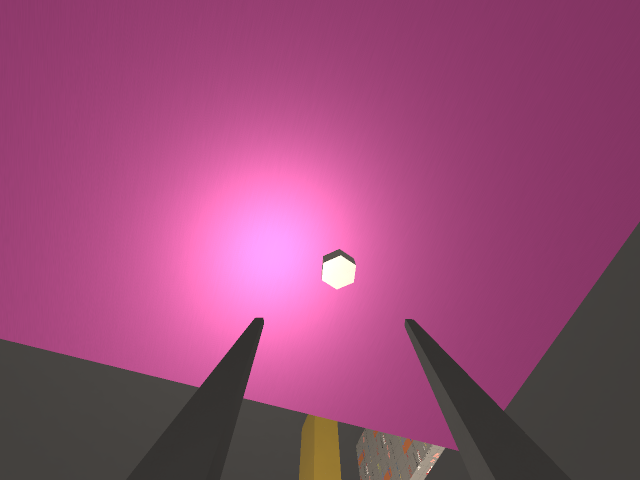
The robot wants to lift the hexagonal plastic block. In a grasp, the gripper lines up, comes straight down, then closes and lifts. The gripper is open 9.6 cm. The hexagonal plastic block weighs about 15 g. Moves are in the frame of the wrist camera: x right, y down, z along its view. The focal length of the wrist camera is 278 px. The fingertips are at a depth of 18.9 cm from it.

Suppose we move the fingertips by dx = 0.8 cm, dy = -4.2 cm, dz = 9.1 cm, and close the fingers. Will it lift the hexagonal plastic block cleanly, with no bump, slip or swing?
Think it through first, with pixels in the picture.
Open fingertips: (289, 252) and (385, 254)
Their height above the table: 0.8 cm
Way in: clear.
The fingers overlap it by 1.0 cm from their tips.
They only catch its edge, so the first finger pushes it aside.
Answer: No

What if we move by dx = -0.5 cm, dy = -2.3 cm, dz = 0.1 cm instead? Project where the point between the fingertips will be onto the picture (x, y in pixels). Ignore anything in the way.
(327, 287)

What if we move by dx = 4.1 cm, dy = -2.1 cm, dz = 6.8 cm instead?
(375, 277)
